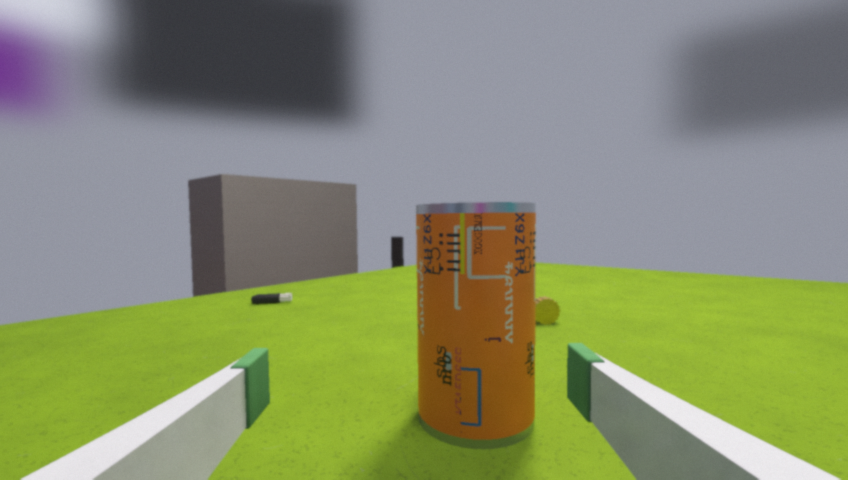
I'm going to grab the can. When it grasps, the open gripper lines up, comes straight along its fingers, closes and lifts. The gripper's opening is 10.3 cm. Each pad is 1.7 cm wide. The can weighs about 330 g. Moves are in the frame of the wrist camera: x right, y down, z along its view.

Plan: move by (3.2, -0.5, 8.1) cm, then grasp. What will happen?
It's held firmly, and lifts cleanly.
